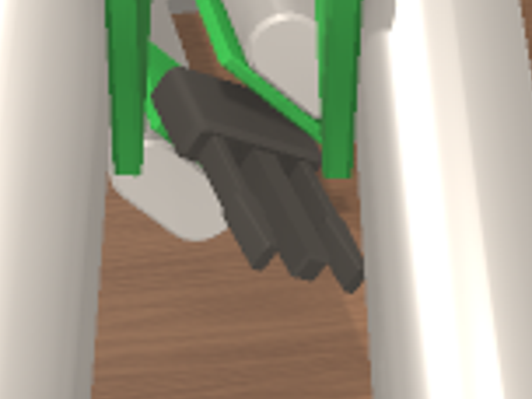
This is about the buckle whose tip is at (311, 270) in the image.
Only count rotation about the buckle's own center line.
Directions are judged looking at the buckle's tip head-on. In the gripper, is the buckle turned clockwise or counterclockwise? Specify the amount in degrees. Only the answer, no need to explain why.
15 degrees counterclockwise
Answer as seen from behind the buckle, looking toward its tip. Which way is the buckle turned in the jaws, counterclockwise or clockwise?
clockwise
